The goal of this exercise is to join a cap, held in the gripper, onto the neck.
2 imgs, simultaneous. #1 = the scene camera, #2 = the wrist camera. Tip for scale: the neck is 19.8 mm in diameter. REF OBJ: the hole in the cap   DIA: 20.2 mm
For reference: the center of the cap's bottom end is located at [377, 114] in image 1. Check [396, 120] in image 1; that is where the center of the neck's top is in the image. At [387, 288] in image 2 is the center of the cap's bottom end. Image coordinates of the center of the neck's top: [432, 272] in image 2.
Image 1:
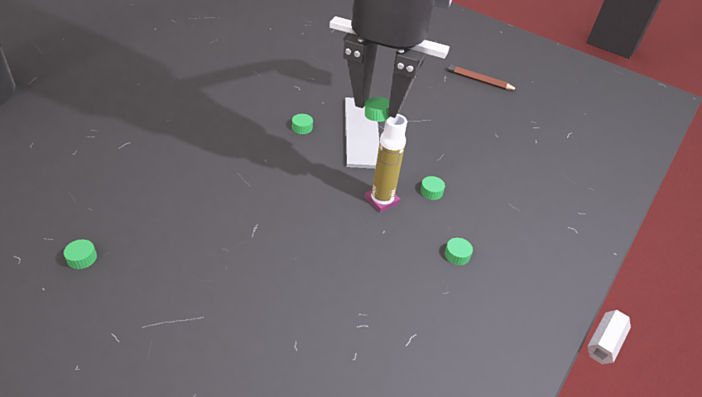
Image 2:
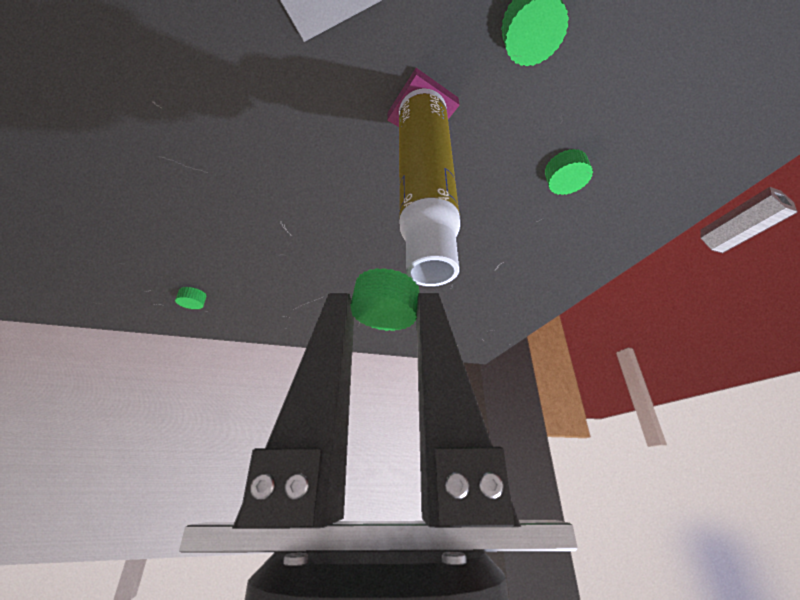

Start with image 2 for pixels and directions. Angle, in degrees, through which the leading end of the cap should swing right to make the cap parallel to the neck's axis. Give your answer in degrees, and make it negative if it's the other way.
-7.5
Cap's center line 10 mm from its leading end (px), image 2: [383, 310]
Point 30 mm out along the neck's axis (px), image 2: [437, 347]
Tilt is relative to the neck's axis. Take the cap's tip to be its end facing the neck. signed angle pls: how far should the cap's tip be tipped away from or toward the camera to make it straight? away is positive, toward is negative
-3.5°
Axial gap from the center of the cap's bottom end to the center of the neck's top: 3.6 mm
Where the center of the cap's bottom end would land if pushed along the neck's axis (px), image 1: [377, 117]
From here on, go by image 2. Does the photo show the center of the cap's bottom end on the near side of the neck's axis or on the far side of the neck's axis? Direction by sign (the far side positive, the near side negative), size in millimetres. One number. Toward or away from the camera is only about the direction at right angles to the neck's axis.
4.6
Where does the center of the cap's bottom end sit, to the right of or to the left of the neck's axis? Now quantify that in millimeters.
Left, 17.2 mm
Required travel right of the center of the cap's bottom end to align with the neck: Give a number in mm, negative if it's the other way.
17.2
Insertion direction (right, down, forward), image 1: [-0.08, 0.72, 0.69]
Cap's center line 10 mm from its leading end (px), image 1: [377, 105]
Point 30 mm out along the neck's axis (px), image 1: [401, 92]
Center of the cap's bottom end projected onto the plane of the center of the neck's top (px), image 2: [387, 280]
